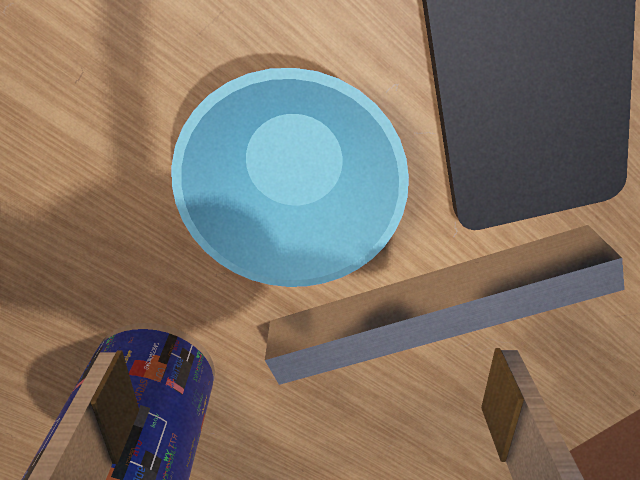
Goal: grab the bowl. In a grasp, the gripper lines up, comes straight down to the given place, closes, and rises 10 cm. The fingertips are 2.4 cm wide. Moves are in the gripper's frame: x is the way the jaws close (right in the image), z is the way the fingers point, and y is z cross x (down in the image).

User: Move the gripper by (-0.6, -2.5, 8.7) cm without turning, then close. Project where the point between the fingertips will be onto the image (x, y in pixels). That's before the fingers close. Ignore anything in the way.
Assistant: (297, 179)

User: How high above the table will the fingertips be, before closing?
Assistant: 1.2 cm

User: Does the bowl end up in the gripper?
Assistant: Yes

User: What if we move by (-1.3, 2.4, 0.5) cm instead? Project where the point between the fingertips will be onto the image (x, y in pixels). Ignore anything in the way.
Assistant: (271, 422)
